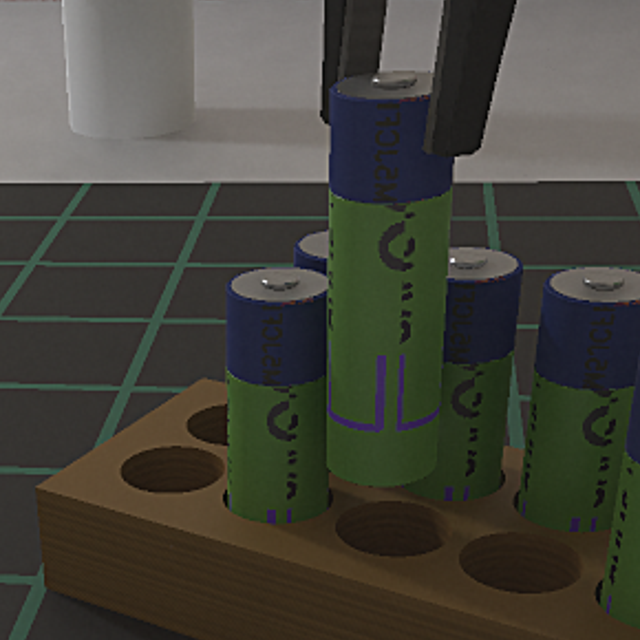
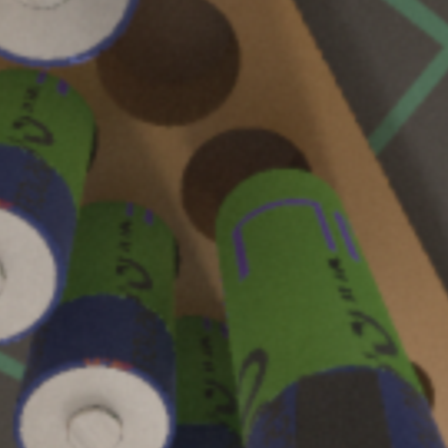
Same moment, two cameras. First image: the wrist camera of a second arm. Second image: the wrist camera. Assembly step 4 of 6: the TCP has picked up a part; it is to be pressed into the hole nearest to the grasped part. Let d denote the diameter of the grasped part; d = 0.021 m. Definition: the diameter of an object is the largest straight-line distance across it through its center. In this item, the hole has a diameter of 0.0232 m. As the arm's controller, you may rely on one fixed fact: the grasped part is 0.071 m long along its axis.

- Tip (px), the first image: [380, 462]
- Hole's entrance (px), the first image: [393, 528]
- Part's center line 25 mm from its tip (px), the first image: [385, 340]
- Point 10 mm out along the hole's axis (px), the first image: [396, 483]
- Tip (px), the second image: [281, 228]
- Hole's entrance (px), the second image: [247, 190]
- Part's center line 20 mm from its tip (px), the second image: [299, 292]
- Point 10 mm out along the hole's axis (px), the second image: [252, 215]
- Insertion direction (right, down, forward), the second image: [-0.15, -0.41, 0.90]
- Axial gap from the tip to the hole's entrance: 15.7 mm
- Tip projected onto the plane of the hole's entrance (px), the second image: [271, 188]
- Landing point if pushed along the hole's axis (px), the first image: [376, 533]

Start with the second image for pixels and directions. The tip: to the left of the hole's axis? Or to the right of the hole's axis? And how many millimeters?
Right, 4.1 mm

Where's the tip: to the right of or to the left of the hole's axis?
Right

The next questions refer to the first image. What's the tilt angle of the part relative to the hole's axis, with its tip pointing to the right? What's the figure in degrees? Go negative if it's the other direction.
1

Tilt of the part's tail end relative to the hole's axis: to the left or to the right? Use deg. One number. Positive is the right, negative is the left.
-1
